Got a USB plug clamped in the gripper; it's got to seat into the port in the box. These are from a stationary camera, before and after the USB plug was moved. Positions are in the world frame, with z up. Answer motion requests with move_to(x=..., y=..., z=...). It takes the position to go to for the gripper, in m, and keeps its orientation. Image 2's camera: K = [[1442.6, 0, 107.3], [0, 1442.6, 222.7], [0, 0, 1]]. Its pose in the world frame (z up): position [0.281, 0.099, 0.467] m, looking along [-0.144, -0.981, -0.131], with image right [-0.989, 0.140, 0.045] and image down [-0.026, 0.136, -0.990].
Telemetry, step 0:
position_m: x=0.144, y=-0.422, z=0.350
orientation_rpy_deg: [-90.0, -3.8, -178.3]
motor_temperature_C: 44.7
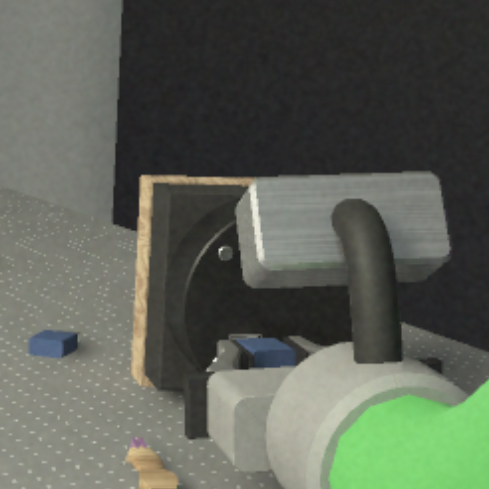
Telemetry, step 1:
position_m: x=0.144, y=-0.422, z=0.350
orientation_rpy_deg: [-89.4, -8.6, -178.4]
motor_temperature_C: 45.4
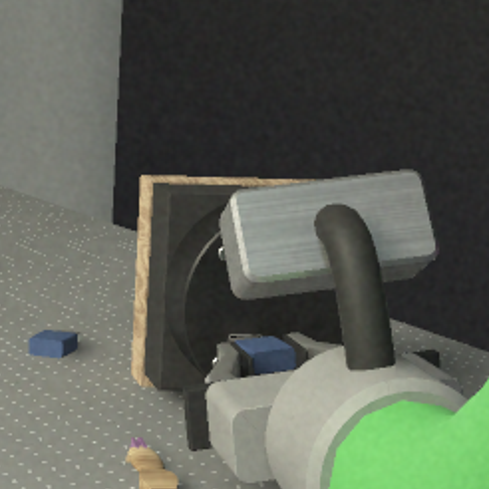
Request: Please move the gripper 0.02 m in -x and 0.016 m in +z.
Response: move_to(x=0.124, y=-0.422, z=0.366)
